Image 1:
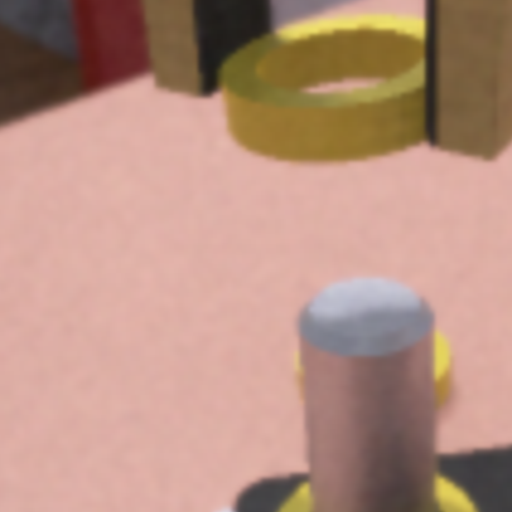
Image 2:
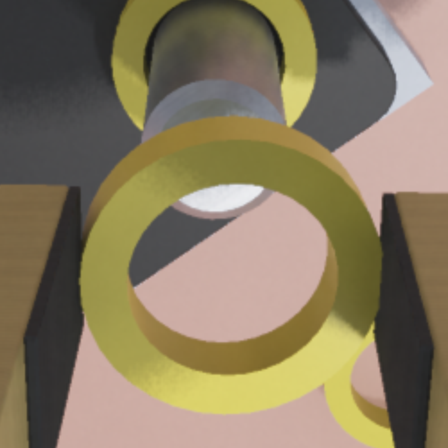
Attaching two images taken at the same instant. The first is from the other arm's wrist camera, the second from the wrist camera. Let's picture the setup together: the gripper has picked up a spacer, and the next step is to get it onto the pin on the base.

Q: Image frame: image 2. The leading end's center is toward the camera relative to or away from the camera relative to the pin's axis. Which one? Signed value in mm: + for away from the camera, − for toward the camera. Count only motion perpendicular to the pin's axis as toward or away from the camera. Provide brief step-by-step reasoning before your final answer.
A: Image 2: leading end at (226, 252), pin at (215, 156)
Image 1: leading end at (348, 112), pin at (364, 306)
Let g be the gap along the axis, d the offset away from image 2's camera, and s the offset to the right in image 2
s ≈ 1.2 mm
In image 2 it looks 10.9 mm out along the axis: 0.36 g + 0.93 d - 0.01 s = 10.9
In image 1 it looks 26.0 mm out along the axis: 0.85 g + 0.47 d + 0.25 s = 26.0
Solving: g = 30.2 mm, d = 0.0 mm
So: 0.0
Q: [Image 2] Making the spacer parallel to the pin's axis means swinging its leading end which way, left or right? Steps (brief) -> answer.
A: Leading end at (226, 252)
10 mm back along its center line: (234, 292)
If it were straight, that would be at (227, 292)
The difference has a component of 7.0 px right
At about 9.48 px/mm, that's 7.0 / 9.48 = 0.7 mm
Its rear end leans asin(0.7 / 10) = 4° that way, so its leading end points left
So: Right
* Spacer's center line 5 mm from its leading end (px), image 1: (343, 77)
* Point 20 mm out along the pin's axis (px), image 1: (358, 182)
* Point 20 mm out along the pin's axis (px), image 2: (215, 216)
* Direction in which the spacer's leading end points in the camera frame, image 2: [-0.05, -0.40, 0.92]
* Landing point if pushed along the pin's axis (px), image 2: (224, 156)
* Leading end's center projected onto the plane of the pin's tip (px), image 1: (358, 304)
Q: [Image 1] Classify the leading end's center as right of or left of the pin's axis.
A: Left
